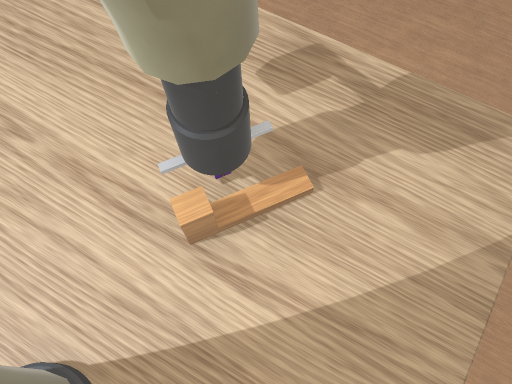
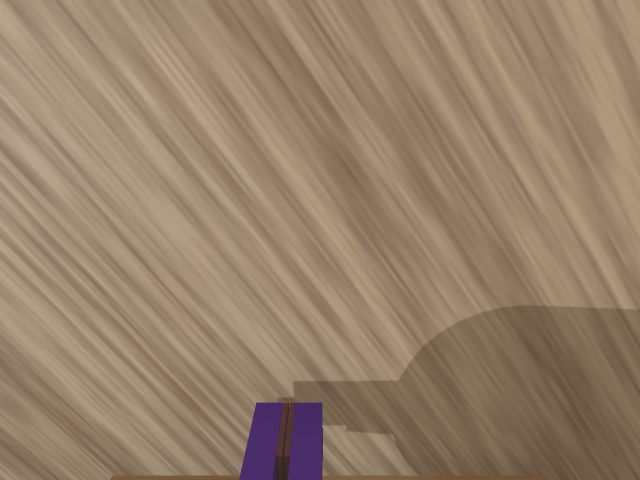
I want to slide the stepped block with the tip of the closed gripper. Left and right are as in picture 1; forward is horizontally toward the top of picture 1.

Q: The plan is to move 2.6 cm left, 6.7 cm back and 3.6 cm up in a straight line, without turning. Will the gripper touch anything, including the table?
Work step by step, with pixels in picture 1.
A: Path of the gripper's tip: (221, 171) to (183, 225)
Height above the table: 0.9 cm to 4.5 cm
After 3.1 cm, a finger hits the stepped block at (202, 186).
Answer: Yes.
